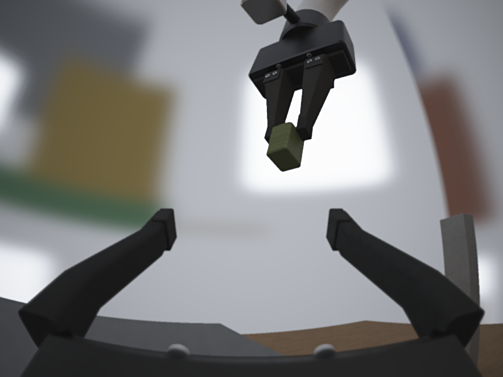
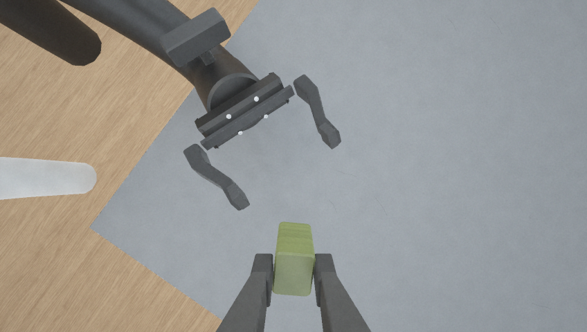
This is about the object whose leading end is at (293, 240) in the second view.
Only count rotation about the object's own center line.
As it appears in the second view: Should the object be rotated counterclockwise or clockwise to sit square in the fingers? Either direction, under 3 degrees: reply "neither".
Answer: Counterclockwise
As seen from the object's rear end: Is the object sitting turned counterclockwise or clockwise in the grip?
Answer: Clockwise
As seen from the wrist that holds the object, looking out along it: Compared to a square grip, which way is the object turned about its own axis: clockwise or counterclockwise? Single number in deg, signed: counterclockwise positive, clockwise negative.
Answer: -6
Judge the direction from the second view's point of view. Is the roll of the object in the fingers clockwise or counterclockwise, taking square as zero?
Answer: Clockwise
